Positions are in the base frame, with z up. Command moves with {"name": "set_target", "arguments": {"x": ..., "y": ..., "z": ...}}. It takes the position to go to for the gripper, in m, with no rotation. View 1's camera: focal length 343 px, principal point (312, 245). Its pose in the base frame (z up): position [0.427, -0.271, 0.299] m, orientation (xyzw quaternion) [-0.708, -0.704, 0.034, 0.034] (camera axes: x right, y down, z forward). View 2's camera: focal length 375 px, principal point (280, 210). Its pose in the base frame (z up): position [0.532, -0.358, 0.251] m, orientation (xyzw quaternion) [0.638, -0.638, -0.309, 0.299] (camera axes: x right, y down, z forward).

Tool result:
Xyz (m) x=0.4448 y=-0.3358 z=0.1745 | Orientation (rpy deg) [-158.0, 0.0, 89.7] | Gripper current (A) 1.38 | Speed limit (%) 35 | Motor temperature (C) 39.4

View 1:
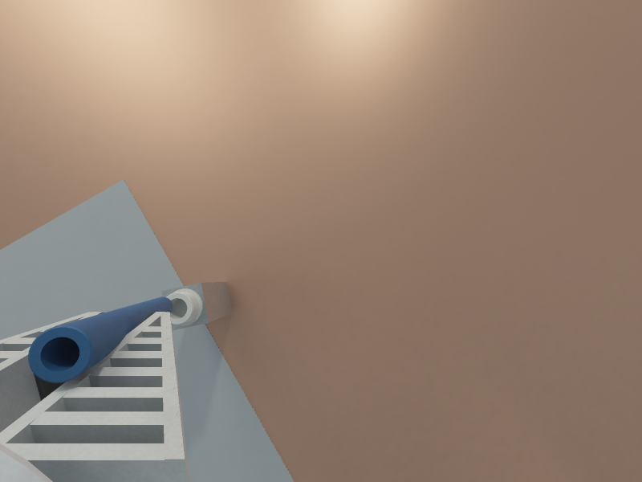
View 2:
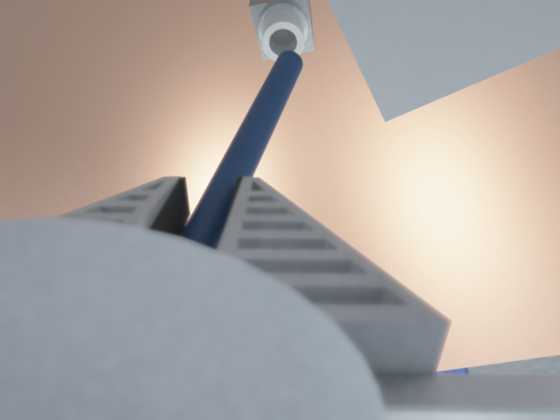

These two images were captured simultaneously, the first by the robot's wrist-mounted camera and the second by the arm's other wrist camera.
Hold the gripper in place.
{"name": "set_target", "arguments": {"x": 0.4448, "y": -0.3358, "z": 0.1745}}
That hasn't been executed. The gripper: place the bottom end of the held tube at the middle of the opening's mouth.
{"name": "set_target", "arguments": {"x": 0.4470, "y": -0.3326, "z": 0.1606}}
